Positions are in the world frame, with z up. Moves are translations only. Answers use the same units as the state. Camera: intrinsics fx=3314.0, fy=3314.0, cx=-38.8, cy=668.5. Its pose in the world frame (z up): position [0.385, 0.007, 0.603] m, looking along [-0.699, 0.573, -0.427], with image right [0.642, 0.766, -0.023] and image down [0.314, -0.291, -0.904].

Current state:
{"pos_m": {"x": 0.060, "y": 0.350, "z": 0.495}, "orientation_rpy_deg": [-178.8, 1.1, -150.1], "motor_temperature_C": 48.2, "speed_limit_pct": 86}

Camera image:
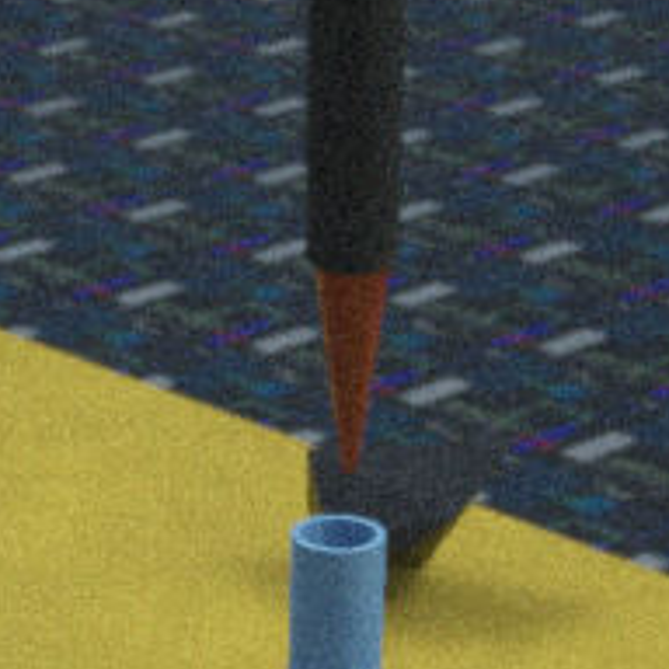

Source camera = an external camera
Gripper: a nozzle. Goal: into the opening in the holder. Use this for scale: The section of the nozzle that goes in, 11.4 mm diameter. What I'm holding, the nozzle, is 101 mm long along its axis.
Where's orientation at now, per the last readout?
[-178.8, 1.1, -150.1]

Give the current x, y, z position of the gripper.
{"x": 0.060, "y": 0.350, "z": 0.495}

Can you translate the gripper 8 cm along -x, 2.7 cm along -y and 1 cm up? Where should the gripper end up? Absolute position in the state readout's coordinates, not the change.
{"x": -0.020, "y": 0.323, "z": 0.505}
